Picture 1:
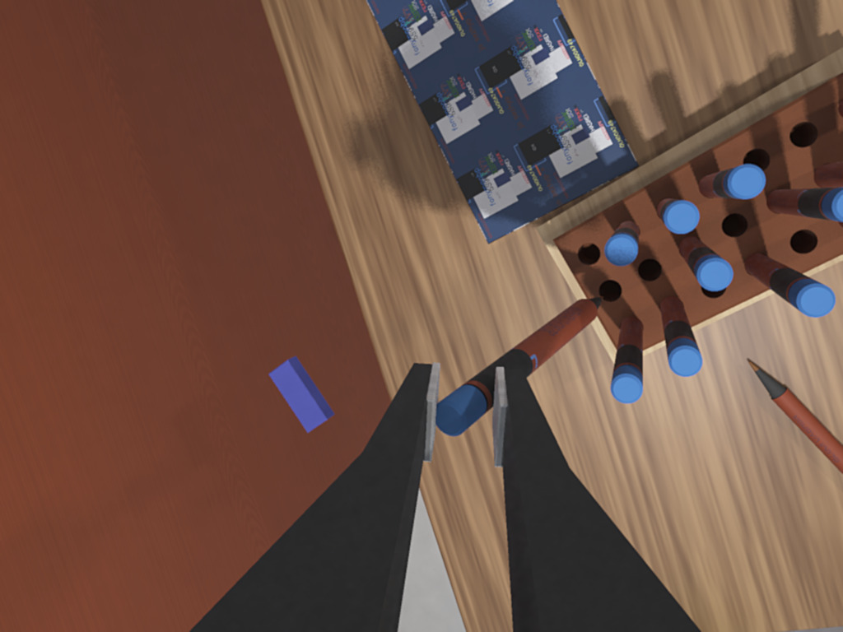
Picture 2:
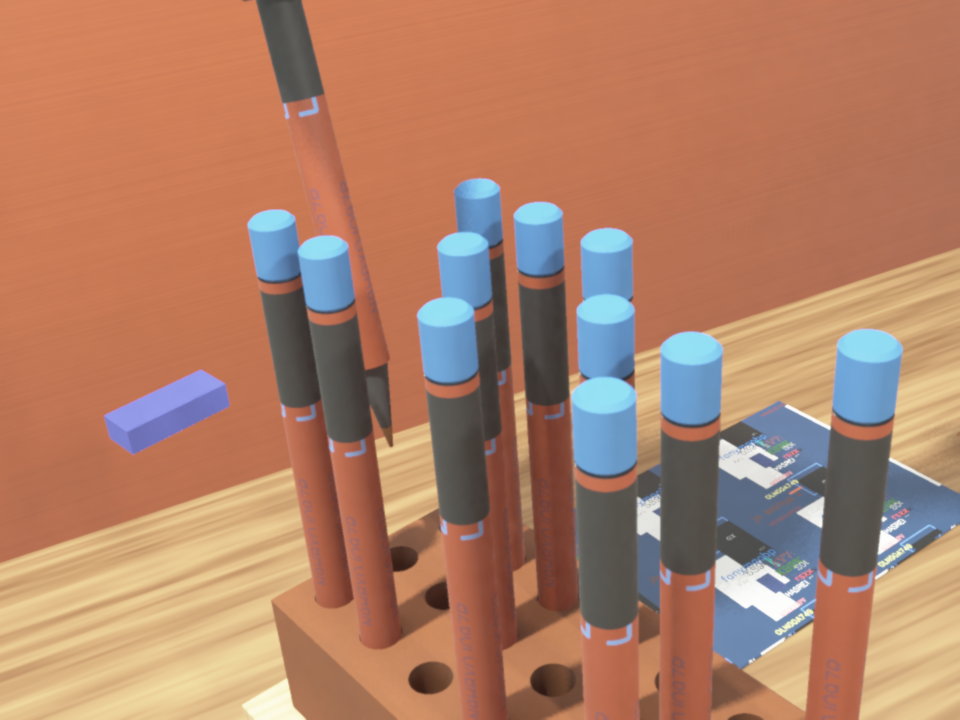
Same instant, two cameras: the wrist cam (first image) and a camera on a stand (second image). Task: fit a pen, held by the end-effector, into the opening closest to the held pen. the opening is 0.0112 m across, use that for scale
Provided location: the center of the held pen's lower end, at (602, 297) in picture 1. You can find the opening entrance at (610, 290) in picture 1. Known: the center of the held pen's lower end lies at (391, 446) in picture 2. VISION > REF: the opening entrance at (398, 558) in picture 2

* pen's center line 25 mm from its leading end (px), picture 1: (584, 311)
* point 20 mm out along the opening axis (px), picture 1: (608, 296)
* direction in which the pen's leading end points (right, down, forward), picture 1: [0.52, -0.25, 0.82]
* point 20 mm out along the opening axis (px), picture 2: (390, 501)
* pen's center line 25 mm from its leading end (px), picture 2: (369, 359)
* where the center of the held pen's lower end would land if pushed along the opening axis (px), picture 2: (405, 553)
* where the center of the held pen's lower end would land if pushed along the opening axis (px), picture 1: (606, 286)
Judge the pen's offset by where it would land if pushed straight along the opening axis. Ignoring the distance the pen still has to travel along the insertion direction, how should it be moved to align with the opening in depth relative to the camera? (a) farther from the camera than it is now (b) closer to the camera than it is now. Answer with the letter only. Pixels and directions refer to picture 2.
b
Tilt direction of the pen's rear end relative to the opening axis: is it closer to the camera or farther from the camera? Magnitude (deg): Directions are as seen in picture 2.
13° farther
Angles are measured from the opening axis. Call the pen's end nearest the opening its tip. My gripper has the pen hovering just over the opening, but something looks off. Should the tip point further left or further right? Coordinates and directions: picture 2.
Further left.
